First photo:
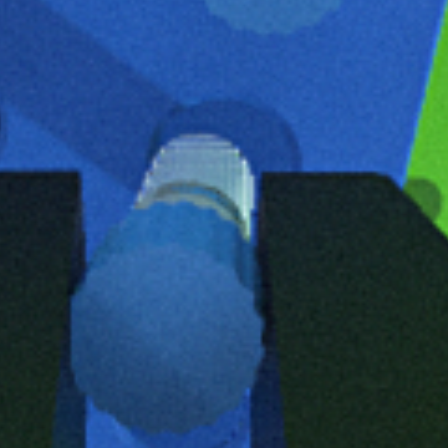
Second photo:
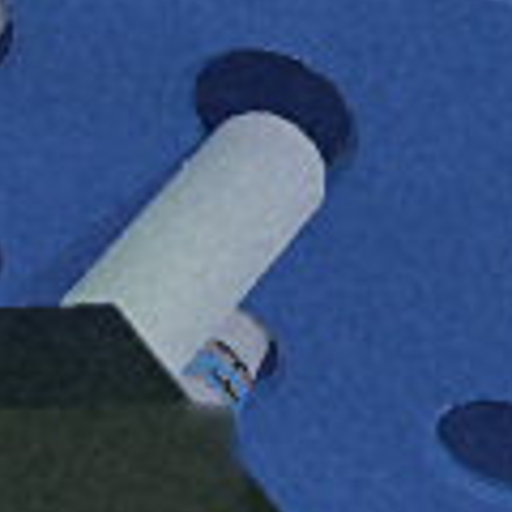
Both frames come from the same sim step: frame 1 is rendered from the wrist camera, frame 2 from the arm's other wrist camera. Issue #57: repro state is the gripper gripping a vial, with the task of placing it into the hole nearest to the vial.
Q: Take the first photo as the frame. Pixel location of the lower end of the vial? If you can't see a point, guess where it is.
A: (199, 183)

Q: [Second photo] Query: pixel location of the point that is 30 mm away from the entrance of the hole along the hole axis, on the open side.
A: (116, 418)

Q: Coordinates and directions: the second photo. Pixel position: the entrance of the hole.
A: (263, 126)

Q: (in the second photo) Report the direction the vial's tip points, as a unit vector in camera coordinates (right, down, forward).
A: [0.61, -0.69, 0.39]

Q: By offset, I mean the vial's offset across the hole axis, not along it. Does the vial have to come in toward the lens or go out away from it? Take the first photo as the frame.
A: in

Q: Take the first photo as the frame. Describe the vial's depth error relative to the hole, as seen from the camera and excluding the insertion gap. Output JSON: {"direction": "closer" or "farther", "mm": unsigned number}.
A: {"direction": "farther", "mm": 1.5}

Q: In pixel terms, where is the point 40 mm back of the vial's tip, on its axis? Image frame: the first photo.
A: (173, 297)

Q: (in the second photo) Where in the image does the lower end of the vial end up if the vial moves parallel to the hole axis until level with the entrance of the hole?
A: (278, 151)

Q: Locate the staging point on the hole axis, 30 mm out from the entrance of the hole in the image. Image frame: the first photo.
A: (209, 319)

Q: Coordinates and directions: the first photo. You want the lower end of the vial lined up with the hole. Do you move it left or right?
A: Right

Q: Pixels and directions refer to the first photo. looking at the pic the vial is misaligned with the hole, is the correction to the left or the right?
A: to the right

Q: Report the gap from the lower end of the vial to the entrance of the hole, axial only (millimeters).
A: 1.1 mm

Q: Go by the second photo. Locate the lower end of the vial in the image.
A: (274, 160)

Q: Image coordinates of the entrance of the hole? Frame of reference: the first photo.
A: (223, 166)

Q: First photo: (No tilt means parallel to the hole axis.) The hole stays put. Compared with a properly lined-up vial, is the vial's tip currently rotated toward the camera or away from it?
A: The tip is rotated 12° away from the camera.

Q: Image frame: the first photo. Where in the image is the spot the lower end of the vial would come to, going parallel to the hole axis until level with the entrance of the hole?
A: (200, 179)
